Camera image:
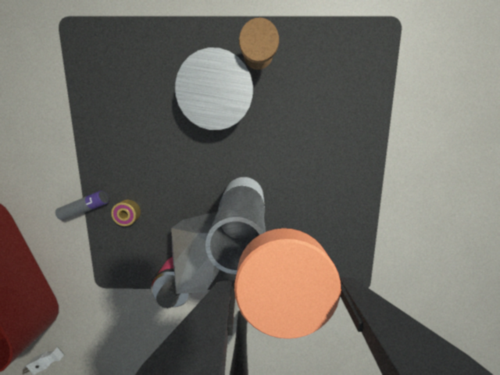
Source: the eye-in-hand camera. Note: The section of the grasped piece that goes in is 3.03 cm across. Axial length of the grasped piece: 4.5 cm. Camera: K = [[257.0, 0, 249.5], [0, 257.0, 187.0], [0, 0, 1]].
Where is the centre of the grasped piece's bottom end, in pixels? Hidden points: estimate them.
(279, 249)
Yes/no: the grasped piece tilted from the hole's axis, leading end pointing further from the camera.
Yes
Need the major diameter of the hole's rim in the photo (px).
53 px
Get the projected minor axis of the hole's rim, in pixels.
49 px
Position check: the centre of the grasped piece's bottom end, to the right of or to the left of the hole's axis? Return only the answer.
Right
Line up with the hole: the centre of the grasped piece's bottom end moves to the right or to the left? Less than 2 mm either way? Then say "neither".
Left
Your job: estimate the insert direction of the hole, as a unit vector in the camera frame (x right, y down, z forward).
[0.01, -0.22, 0.98]
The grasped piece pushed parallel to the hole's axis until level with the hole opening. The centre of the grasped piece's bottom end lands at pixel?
(278, 248)
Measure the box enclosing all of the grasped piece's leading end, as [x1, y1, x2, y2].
[258, 230, 299, 269]
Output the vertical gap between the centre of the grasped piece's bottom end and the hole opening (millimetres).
1.3 mm
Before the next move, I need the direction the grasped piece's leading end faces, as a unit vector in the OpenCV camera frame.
[0.04, -0.13, 0.99]
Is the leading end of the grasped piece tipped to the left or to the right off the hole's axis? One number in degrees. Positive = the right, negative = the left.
1.2
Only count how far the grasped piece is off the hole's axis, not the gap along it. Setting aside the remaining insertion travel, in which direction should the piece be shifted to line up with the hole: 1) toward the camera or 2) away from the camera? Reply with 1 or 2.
1
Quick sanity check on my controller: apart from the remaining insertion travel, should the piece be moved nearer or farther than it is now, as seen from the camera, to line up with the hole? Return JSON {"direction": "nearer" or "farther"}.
{"direction": "nearer"}
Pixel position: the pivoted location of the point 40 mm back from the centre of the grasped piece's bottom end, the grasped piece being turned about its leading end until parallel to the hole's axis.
(288, 293)
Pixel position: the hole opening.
(236, 246)
